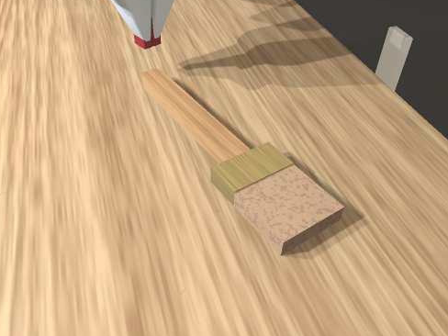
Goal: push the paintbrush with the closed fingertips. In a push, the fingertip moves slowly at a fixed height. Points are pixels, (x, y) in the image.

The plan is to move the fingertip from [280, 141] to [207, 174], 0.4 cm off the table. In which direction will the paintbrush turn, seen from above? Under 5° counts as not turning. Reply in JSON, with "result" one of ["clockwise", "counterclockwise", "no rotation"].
{"result": "clockwise"}
